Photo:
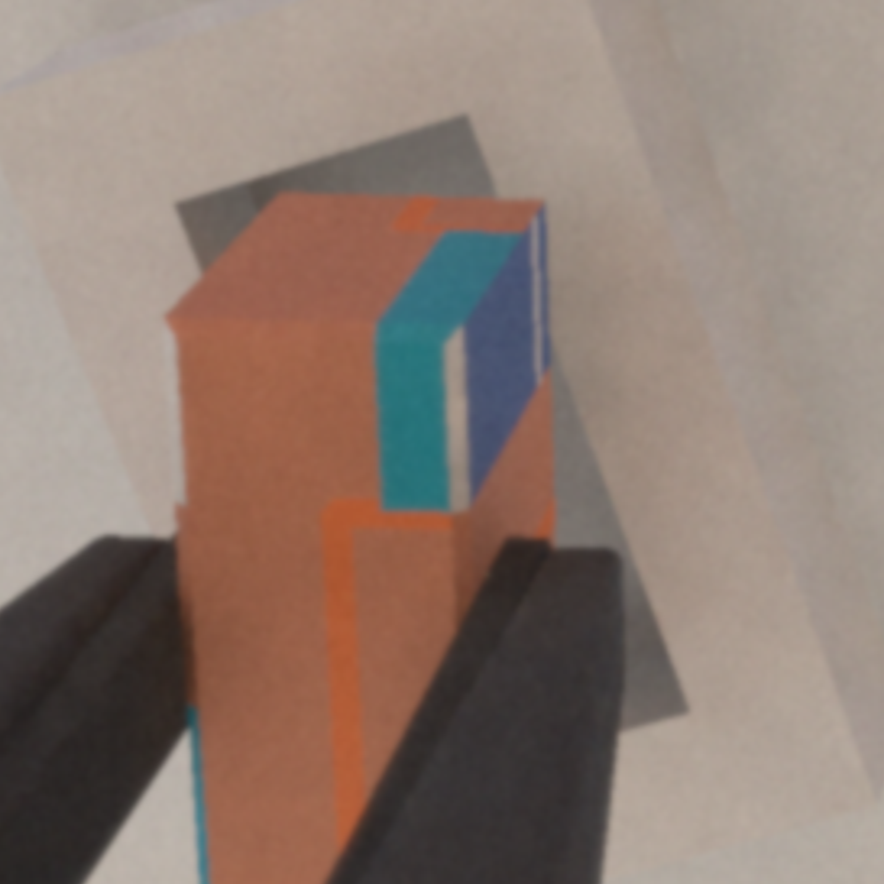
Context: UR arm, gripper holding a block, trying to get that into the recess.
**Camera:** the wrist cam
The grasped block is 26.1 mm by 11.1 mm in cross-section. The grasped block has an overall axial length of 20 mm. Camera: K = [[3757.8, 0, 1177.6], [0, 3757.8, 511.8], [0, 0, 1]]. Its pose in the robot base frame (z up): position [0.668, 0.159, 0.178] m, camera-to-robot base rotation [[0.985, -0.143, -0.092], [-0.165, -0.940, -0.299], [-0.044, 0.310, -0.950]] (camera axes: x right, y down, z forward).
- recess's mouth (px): [437, 462]
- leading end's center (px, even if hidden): [427, 486]
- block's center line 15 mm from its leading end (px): [354, 607]
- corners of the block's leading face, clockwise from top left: [297, 203], [534, 209], [551, 756], [325, 750]
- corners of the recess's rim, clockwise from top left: [173, 203], [467, 112], [691, 712], [408, 792]
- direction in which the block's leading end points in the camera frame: [0.00, -0.32, 0.95]
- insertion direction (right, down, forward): [0.04, -0.31, 0.95]
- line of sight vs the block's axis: 22°
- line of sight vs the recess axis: 22°

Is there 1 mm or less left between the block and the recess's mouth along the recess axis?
no
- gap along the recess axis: 4.1 mm
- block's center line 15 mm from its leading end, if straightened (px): [338, 602]
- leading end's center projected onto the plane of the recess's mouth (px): [449, 458]

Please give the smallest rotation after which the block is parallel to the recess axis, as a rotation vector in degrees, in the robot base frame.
[-1, -2, 0]

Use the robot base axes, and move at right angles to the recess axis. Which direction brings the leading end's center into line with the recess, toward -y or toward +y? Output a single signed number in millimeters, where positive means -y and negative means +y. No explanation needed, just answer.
0.1

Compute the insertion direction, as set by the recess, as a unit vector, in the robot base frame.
[0.00, 0.00, -1.00]

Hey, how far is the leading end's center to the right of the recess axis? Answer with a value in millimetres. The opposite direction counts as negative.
0.6

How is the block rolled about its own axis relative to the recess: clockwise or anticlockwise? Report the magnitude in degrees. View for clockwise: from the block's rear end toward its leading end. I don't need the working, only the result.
19° clockwise

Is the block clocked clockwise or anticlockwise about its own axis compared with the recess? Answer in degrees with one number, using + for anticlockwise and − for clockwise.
-19

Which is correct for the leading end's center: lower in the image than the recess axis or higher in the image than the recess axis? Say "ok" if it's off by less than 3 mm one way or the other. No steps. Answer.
ok

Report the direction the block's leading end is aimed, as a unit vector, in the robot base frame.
[-0.04, 0.02, -1.00]

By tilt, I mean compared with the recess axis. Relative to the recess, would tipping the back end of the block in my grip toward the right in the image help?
No

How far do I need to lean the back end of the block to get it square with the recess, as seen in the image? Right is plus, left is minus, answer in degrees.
-2°
